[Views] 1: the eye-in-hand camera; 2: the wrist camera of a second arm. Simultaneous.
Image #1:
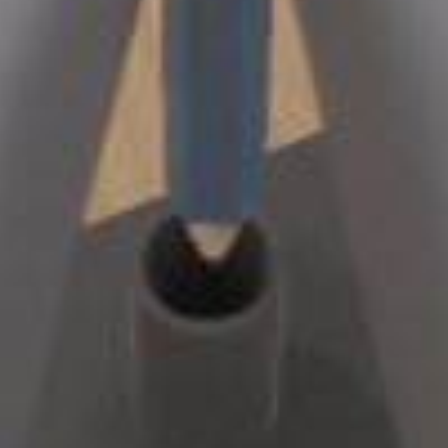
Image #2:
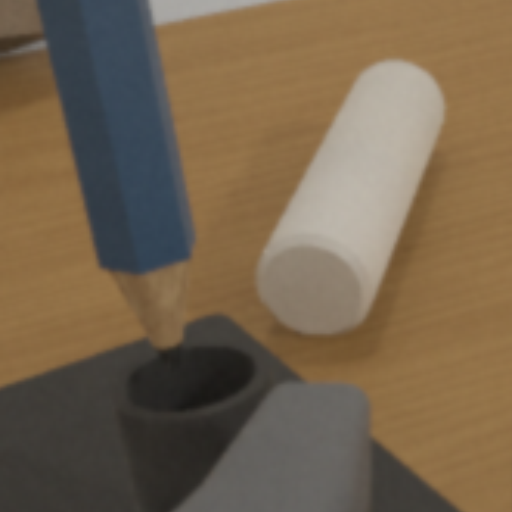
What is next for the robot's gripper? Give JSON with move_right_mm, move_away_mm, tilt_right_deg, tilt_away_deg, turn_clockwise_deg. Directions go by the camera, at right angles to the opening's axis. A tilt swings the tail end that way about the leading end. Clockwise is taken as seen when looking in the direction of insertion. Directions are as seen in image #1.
{"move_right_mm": -0.6, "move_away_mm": 1.4, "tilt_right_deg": 0, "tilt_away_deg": 0, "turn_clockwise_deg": 0}
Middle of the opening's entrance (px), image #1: [207, 261]
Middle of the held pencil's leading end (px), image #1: [213, 264]
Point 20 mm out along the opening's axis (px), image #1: [208, 138]
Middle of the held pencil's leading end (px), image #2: [173, 368]
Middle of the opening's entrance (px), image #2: [190, 377]
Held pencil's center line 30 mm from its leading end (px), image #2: [110, 77]
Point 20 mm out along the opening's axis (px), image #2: [151, 193]
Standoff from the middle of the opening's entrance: 1.7 mm
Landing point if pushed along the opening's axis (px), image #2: [176, 382]
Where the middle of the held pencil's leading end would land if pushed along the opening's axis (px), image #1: [213, 273]
